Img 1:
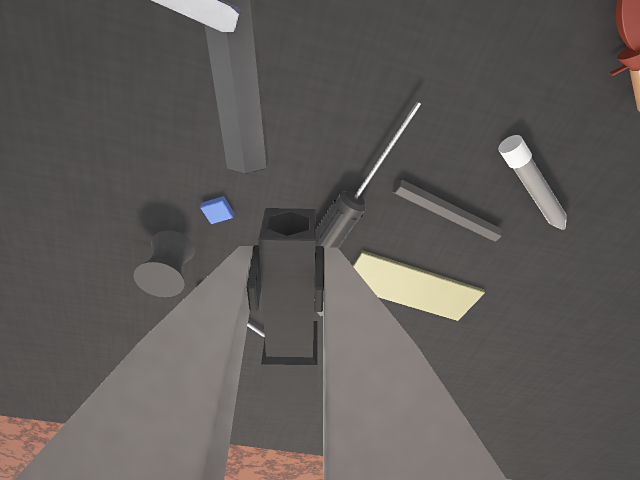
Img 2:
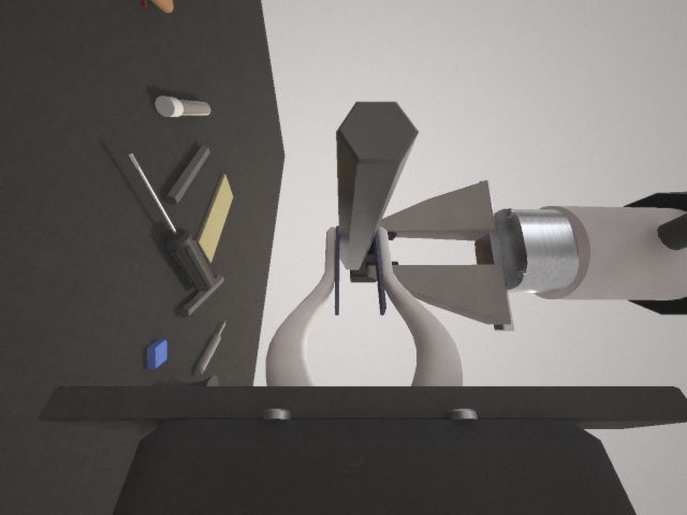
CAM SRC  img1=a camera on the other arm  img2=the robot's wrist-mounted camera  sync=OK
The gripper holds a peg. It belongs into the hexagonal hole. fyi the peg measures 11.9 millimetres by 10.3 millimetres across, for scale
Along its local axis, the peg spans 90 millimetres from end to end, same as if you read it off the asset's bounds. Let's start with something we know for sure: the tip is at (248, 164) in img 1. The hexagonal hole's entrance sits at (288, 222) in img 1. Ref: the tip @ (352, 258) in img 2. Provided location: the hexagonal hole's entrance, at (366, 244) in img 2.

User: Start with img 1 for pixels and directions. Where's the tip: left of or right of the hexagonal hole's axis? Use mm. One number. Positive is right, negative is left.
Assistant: -10.0
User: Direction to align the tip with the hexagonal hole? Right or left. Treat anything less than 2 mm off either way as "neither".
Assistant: right
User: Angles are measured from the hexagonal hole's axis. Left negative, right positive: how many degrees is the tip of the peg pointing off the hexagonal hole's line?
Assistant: 3°
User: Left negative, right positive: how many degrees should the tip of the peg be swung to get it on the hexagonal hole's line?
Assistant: -3°
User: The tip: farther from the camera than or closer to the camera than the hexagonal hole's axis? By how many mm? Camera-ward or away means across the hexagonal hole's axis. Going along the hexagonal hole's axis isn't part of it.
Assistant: farther, 8.5 mm
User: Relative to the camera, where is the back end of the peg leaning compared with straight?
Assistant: Toward the camera
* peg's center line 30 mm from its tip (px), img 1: (233, 44)
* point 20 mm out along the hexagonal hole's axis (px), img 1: (287, 152)
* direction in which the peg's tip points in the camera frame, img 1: [0.01, 0.80, 0.59]
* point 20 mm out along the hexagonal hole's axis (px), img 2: (367, 231)
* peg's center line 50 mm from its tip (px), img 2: (359, 223)
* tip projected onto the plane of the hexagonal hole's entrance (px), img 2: (352, 265)
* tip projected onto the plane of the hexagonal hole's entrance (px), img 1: (251, 208)
